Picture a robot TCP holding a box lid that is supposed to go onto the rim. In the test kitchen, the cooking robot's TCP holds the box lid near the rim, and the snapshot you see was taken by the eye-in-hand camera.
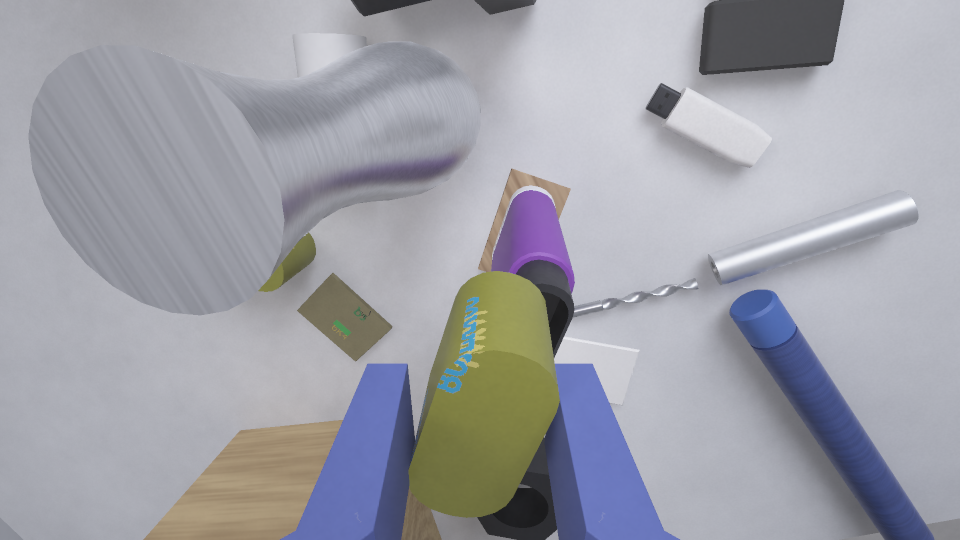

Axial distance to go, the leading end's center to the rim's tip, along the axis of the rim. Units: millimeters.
6 mm
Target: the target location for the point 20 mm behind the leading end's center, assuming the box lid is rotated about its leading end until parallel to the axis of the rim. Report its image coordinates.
(477, 419)
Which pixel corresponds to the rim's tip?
(528, 346)
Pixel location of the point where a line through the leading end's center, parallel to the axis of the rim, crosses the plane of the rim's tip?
(486, 332)
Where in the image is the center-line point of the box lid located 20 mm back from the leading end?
(479, 424)
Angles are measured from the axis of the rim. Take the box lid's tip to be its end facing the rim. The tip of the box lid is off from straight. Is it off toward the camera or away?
toward
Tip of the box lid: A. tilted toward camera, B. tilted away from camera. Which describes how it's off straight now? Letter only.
A
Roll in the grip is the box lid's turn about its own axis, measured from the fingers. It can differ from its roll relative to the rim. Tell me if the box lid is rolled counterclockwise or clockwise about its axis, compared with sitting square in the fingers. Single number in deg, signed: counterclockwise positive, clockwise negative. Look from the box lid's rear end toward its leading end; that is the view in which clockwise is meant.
-17
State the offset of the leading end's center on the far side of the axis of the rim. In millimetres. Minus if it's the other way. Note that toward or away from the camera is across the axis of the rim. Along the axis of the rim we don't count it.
-3
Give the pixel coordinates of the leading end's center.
(484, 348)
